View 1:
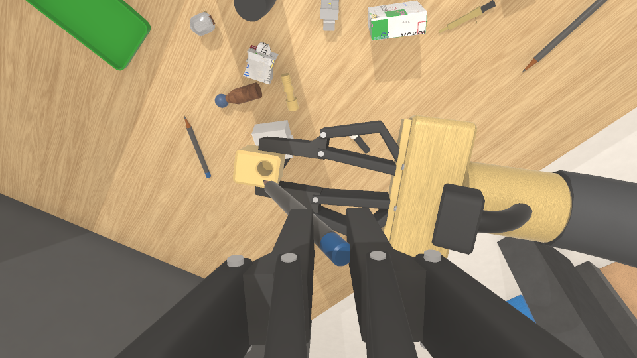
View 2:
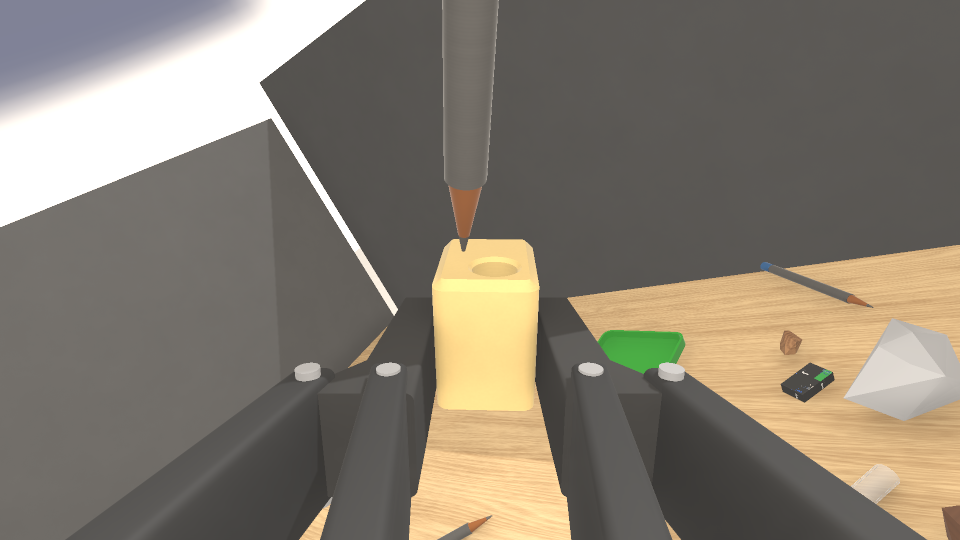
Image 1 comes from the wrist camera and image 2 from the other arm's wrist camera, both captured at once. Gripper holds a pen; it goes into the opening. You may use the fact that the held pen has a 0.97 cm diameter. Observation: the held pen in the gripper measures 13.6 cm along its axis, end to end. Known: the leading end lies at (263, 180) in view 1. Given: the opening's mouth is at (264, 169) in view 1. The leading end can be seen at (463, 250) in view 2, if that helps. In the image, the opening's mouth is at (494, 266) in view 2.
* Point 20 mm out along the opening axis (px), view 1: (259, 174)
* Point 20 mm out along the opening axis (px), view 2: (495, 191)
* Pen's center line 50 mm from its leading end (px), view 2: (468, 52)
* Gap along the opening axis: 4.8 mm
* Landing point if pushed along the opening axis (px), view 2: (463, 267)
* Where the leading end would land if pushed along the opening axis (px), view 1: (264, 179)

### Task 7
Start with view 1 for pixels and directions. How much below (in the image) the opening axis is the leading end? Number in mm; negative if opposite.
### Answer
8.2

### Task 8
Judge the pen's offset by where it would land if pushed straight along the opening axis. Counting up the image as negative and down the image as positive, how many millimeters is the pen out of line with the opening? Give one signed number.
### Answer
+8.2 mm

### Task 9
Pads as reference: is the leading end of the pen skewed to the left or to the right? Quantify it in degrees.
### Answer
Left, 23°

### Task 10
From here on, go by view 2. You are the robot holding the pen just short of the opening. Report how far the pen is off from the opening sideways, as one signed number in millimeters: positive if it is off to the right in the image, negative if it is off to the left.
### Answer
-8.2 mm

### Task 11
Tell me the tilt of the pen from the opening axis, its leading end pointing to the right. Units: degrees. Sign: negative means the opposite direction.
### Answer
-3

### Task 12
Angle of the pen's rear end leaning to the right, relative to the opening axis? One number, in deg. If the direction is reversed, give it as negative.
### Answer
3
